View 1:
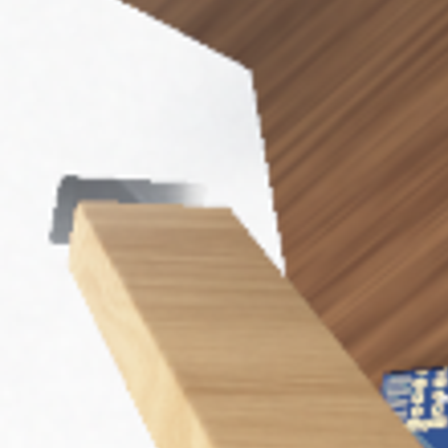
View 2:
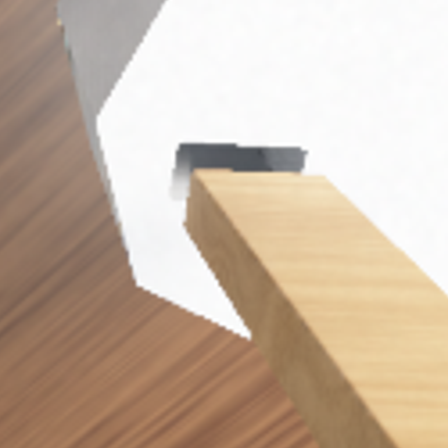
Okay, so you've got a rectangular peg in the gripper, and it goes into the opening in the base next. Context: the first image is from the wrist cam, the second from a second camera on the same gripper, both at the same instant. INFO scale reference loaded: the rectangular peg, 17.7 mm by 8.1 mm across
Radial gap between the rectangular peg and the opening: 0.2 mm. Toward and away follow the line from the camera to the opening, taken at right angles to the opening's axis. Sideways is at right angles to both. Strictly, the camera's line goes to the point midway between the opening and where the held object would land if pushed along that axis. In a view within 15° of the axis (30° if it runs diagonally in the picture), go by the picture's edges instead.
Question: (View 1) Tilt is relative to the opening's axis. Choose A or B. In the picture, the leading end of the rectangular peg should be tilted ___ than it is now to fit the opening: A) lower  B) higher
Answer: A
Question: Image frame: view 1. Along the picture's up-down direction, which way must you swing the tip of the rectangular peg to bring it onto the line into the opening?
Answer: Downward
